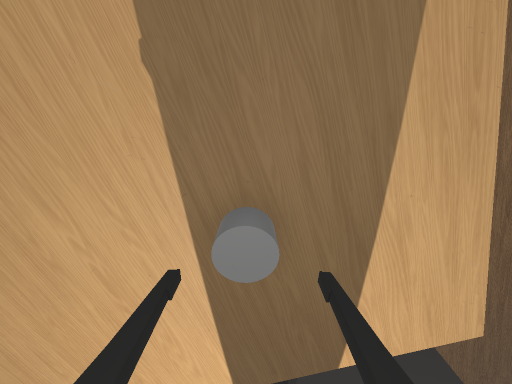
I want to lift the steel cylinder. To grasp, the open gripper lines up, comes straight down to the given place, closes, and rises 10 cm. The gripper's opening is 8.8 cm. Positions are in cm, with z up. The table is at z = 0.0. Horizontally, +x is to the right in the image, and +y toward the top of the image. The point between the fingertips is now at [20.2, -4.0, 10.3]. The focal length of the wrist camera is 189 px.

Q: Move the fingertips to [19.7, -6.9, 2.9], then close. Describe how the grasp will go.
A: It's held firmly, and lifts cleanly.

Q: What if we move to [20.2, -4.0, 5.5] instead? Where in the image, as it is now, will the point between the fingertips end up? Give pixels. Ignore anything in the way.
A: [251, 234]
